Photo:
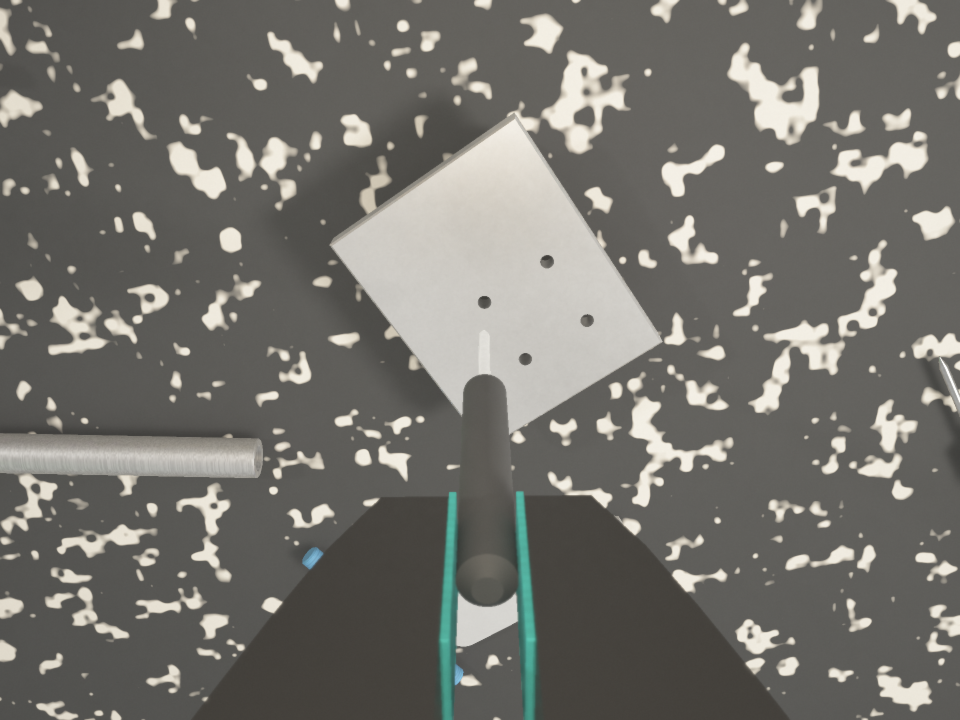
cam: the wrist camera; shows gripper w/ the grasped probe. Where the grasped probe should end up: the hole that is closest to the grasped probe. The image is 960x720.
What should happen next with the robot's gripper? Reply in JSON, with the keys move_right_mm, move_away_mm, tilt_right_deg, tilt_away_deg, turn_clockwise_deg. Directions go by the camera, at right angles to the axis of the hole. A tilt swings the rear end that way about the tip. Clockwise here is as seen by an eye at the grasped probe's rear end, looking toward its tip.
{"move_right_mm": 0.2, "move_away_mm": 0.4, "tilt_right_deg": 0, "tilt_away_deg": 0, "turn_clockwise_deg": 0}
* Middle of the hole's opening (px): (484, 302)
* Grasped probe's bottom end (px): (483, 330)
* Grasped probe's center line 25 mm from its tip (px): (484, 384)
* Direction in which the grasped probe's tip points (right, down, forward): [0.00, -0.37, 0.93]
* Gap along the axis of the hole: 17.3 mm
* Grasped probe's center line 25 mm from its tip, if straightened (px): (484, 385)
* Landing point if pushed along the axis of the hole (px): (483, 300)
